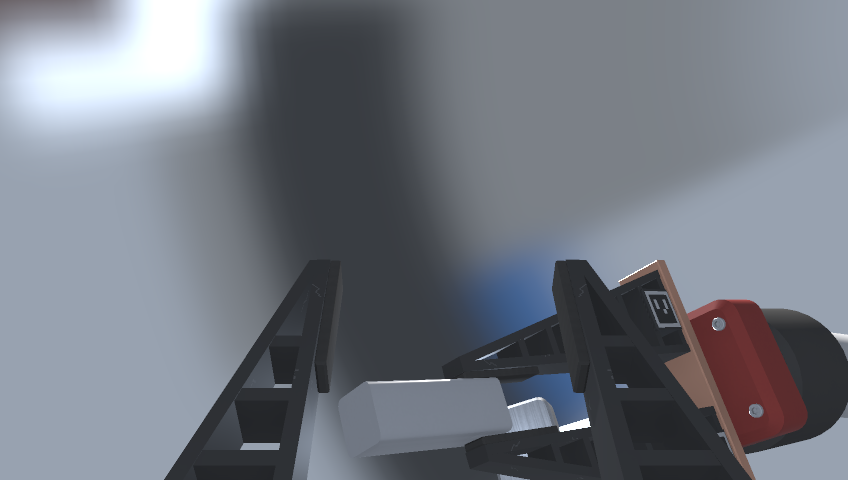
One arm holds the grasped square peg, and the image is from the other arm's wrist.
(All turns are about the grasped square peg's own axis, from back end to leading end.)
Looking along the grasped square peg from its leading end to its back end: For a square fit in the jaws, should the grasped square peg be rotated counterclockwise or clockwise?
clockwise
